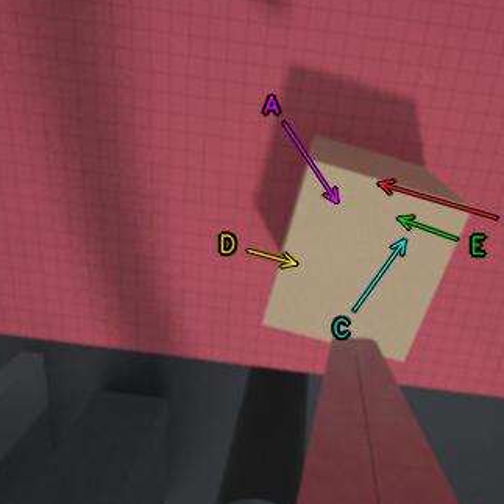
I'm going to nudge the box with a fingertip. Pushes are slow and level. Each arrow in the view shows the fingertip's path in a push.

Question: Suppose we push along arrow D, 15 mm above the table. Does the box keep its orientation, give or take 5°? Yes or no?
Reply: No
